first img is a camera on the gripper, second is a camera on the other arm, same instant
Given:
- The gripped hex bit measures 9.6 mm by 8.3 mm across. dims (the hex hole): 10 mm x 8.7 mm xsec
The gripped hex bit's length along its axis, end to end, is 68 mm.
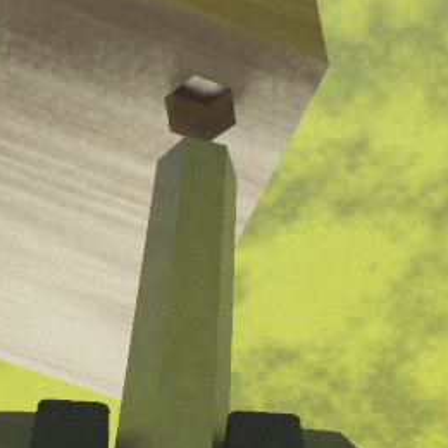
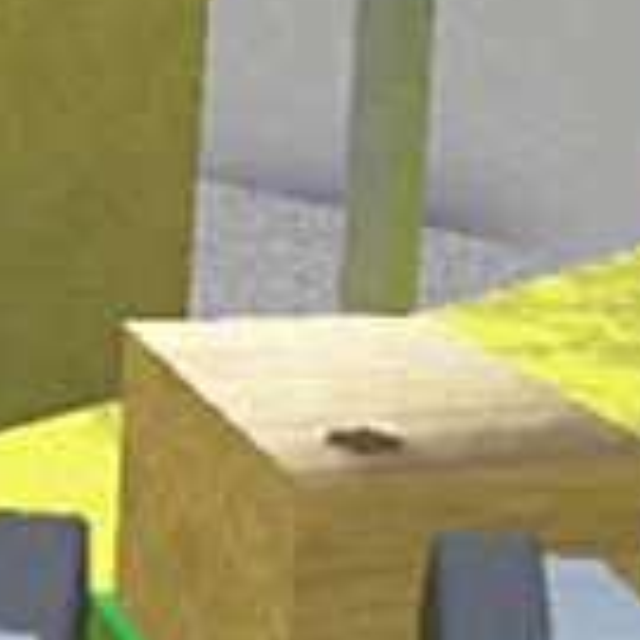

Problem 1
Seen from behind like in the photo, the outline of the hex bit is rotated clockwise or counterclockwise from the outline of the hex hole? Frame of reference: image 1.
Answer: counterclockwise
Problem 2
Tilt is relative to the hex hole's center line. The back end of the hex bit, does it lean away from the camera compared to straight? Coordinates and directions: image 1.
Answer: Yes
